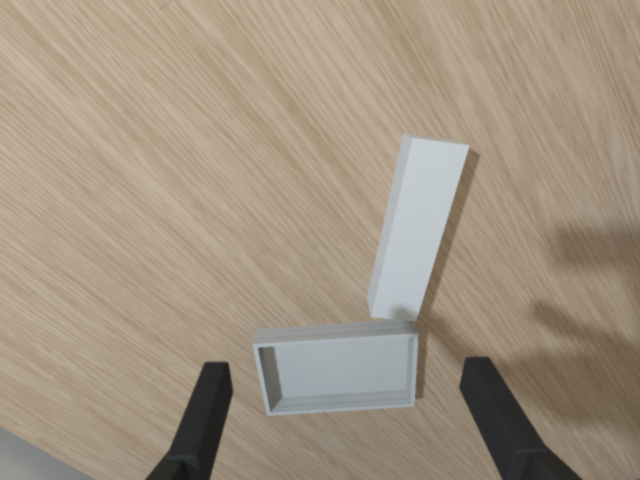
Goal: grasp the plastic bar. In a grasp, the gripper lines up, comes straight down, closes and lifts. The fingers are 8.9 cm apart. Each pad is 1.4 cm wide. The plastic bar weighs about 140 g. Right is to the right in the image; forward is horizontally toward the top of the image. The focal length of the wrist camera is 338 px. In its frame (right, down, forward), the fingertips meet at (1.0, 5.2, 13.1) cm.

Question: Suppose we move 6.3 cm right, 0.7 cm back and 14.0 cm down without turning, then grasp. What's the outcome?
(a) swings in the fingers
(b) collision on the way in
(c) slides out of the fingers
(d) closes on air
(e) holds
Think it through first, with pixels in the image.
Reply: Open fingertips: (355, 241) and (470, 240)
Their height above the table: 2.4 cm
Way in: clear.
The fingers overlap it by 0.3 cm from their tips.
Width at the pads: 4.1 cm
Once gripped, the pads press on it about 10° from head-on.
Weight: about 140 g
Center of mass: (410, 233), 0.1 cm horizontally from the middle of where it's gripped
The pads can hold that.
Answer: e

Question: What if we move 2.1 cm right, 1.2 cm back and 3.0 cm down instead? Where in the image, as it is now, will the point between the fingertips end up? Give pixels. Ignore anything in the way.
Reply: (383, 345)

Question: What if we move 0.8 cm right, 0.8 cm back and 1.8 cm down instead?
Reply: (361, 356)

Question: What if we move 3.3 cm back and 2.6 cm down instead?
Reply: (340, 383)
